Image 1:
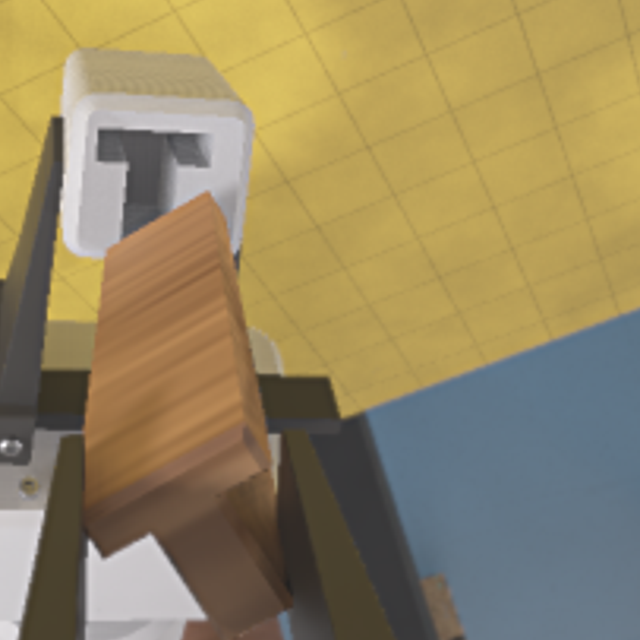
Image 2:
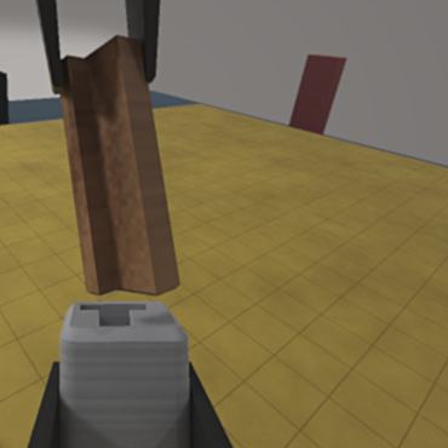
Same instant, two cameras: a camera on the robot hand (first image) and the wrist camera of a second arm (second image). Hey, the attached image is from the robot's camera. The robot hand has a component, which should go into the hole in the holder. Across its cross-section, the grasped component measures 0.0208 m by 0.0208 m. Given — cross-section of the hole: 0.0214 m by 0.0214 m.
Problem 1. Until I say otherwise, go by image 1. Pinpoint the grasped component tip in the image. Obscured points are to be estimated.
(187, 266)

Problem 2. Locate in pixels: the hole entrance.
(151, 187)

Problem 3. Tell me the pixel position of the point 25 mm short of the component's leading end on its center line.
(193, 341)

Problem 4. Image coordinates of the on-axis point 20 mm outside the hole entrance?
(167, 233)

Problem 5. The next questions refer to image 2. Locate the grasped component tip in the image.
(139, 288)

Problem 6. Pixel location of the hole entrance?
(115, 314)

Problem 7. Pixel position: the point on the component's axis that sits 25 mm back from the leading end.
(126, 196)

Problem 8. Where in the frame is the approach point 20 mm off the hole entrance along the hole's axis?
(114, 245)

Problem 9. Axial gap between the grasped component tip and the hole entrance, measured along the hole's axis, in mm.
10 mm

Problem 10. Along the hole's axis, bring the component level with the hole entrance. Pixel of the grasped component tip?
(140, 325)

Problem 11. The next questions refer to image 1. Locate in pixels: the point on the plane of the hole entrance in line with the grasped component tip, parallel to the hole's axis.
(178, 242)

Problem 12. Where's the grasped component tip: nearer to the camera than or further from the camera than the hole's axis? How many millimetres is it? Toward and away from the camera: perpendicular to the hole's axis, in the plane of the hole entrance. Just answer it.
Further, 12 mm

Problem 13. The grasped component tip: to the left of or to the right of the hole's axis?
Right

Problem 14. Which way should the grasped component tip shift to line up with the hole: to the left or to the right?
Left

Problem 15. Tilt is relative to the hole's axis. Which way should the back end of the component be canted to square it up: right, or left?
It should be canted right.

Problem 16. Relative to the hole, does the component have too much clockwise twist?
No.

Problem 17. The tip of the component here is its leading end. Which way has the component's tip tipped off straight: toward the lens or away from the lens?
Away from the lens, by 3°.

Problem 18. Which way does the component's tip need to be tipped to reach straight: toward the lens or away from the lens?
Toward the lens, by 3°.
